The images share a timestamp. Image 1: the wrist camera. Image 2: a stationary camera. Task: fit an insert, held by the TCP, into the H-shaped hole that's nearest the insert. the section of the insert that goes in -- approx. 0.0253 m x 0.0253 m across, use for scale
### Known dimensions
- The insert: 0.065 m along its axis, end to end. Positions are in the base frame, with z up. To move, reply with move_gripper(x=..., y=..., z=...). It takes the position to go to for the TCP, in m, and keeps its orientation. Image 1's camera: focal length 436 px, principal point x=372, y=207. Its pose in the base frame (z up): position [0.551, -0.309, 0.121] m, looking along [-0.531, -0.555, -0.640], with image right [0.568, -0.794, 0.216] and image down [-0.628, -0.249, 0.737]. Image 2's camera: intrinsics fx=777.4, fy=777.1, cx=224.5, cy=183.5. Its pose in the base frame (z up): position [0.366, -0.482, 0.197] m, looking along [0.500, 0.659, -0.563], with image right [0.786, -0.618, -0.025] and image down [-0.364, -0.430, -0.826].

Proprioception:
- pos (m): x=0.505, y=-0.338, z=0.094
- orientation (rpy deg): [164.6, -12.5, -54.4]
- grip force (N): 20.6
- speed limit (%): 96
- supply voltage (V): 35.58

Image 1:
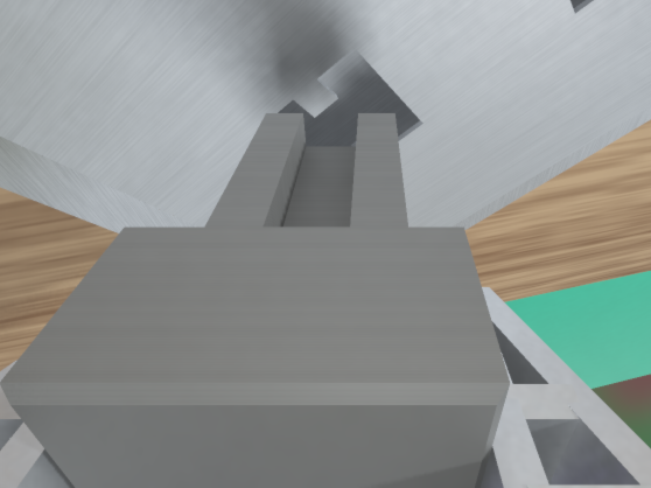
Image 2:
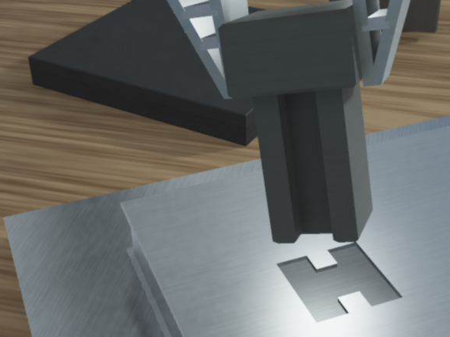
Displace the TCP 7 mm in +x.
move_gripper(x=0.512, y=-0.338, z=0.094)

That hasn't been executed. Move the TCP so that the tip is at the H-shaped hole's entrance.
move_gripper(x=0.506, y=-0.344, z=0.077)
